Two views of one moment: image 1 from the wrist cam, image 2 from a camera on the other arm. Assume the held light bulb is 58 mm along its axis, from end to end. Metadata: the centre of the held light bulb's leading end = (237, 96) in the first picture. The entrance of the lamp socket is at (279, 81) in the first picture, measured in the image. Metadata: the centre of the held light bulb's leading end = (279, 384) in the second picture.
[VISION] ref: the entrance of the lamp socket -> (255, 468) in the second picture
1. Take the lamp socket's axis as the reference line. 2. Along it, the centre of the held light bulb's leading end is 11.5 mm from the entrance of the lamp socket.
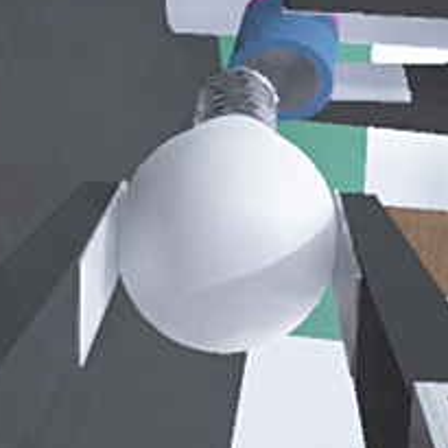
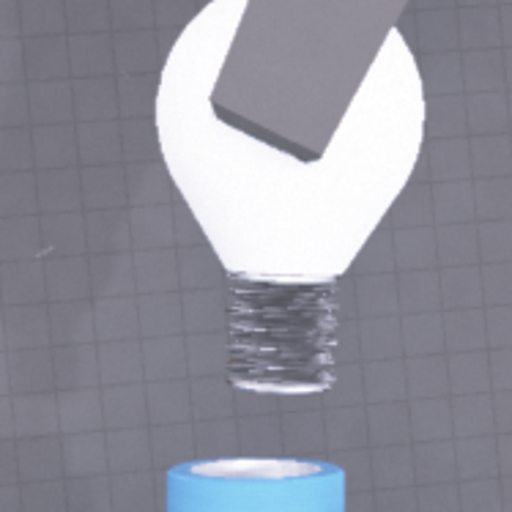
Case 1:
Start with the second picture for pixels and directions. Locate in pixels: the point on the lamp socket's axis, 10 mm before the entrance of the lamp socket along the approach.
(255, 397)
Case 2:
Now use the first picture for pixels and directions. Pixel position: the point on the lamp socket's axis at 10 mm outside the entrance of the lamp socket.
(274, 108)
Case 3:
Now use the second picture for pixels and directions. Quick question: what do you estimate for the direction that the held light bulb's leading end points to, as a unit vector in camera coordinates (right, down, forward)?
[-0.04, 0.99, 0.13]
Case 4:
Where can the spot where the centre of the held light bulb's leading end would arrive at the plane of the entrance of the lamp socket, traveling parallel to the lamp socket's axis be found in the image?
(279, 461)
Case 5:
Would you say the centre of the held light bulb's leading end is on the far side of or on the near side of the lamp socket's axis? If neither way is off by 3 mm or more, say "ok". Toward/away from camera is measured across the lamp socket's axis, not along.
Far side
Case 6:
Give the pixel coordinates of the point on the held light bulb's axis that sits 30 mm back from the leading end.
(287, 181)
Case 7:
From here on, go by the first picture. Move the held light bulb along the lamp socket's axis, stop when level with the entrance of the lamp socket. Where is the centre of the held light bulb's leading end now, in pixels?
(246, 65)
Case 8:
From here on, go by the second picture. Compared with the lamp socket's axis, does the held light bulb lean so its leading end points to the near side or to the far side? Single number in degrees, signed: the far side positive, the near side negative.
7
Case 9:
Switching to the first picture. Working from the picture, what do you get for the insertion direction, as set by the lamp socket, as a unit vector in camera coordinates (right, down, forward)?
[0.14, -0.57, 0.81]
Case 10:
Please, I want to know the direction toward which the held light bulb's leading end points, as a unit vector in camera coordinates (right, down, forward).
[0.02, -0.55, 0.84]
